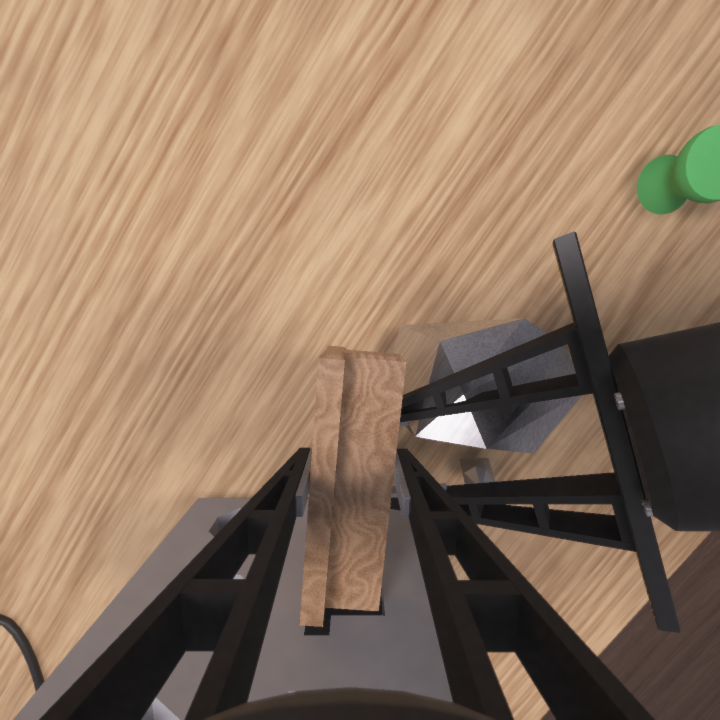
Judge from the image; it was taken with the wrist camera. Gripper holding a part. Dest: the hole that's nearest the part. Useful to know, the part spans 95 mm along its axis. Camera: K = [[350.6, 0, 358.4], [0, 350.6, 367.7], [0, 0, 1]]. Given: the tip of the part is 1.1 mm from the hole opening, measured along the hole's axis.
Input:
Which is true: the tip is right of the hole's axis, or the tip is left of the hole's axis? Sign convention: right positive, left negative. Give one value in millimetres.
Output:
-2.0
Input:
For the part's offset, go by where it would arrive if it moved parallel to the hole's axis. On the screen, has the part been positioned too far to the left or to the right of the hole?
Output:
It has been positioned too far to the left.
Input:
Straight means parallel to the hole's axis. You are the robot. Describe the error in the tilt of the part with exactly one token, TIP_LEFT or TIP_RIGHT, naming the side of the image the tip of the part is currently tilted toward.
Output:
TIP_LEFT
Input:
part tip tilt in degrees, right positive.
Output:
-4
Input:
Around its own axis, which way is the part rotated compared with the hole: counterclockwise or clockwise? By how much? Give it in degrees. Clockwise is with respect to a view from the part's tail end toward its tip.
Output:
0°
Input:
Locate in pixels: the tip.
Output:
(341,598)
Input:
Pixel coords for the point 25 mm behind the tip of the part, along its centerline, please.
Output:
(346,539)
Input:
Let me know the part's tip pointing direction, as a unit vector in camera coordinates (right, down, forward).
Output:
[-0.09, 0.98, 0.16]
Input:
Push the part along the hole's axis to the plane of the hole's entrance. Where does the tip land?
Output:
(341,600)
